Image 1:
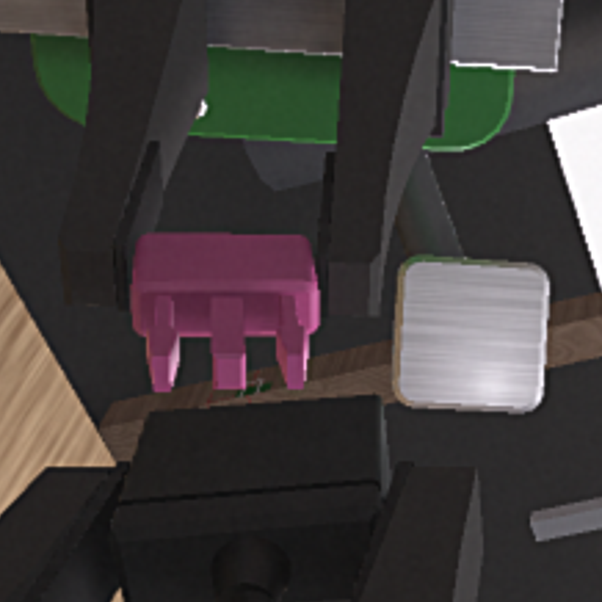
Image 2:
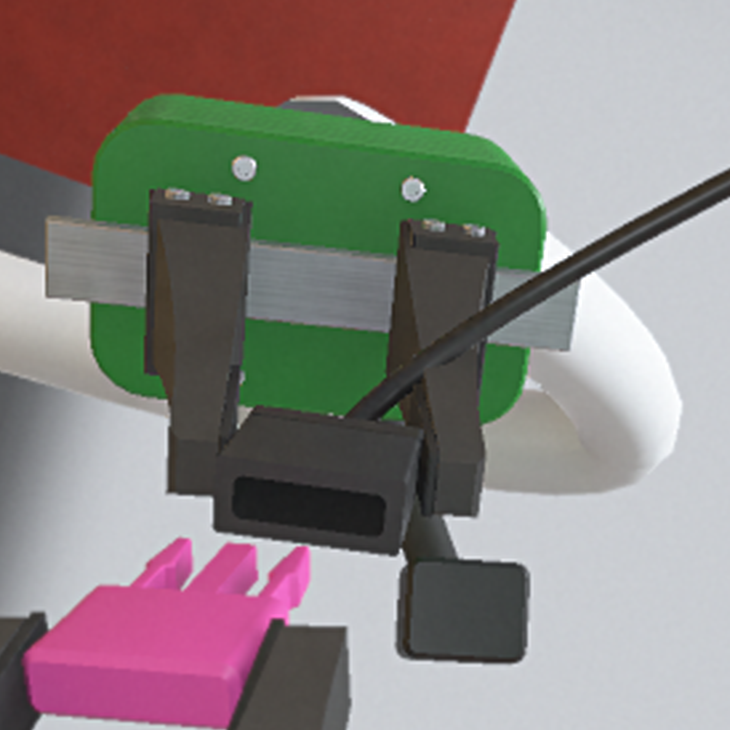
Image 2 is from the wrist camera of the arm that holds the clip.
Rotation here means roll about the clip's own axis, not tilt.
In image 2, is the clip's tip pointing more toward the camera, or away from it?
Away
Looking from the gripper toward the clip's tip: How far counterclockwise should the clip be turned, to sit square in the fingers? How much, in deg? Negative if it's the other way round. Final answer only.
0.2
